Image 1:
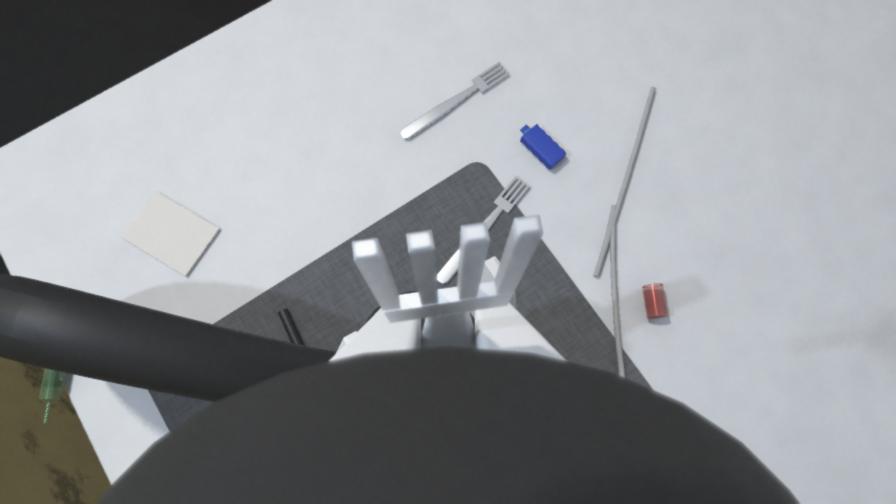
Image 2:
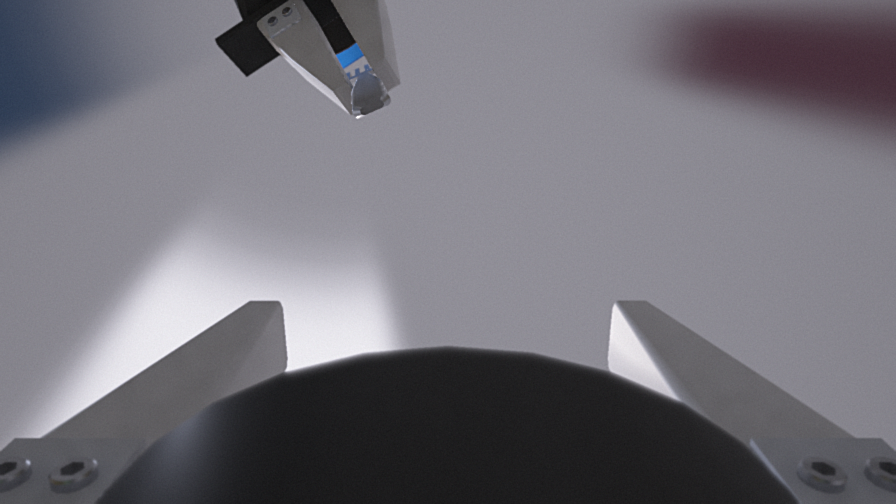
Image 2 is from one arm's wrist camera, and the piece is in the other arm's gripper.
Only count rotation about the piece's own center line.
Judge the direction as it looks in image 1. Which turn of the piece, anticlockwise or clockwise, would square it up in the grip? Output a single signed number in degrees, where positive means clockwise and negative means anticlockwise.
9
